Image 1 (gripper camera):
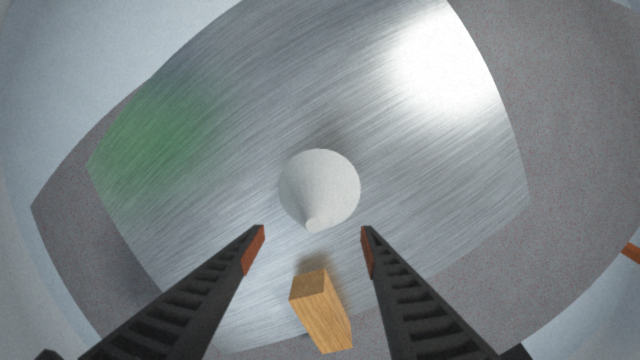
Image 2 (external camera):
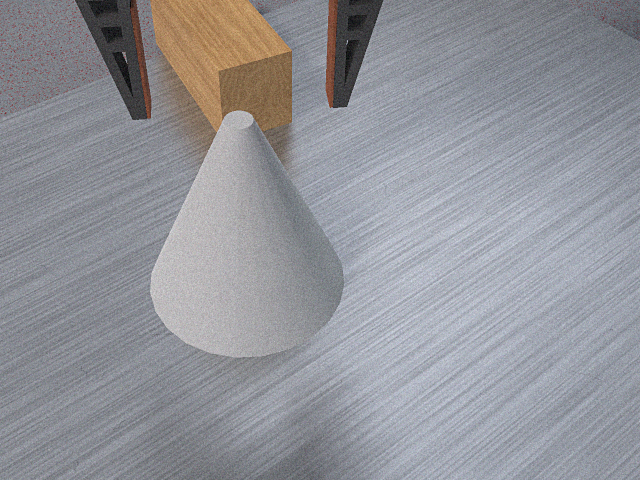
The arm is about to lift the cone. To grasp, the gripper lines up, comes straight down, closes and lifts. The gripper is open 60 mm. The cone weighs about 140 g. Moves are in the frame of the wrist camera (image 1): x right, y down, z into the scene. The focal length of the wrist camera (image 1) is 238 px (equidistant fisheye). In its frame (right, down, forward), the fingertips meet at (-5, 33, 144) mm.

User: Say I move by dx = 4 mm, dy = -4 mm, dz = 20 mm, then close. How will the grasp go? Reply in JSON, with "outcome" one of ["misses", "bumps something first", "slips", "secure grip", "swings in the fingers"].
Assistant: {"outcome": "secure grip"}

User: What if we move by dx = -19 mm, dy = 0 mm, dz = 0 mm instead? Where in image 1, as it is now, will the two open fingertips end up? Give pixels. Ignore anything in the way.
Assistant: (236, 230) and (329, 233)

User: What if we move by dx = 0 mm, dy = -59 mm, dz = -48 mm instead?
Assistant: (239, 118) and (379, 116)

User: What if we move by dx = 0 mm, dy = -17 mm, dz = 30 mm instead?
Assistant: (273, 201) and (353, 202)

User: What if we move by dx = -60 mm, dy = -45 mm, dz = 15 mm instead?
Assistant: (192, 163) and (268, 161)

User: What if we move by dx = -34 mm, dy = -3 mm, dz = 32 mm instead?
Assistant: (232, 218) and (307, 220)

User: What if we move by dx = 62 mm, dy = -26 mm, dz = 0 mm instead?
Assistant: (363, 191) and (449, 190)

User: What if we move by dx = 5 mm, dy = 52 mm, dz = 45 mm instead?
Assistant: (285, 279) and (355, 280)

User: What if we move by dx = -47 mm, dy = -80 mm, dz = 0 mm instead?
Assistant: (201, 111) and (285, 104)
